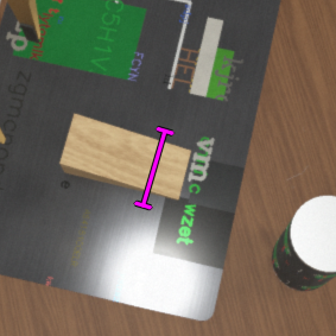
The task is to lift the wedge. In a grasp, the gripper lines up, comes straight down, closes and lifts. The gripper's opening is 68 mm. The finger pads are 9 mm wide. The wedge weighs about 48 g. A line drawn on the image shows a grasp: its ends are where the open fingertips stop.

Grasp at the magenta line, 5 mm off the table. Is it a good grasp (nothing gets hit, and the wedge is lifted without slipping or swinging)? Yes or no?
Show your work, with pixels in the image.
Open fingertips: [143, 205] and [165, 131]
Way in: clear.
The fingers overlap it by 8 mm from their tips.
Width at the pads: 44 mm
Once gripped, the pads press on it head-on.
Weight: about 48 g
Center of mass: [111, 155], 38 mm horizontally from the middle of where it's gripped
The pads can hold that.
Answer: Yes
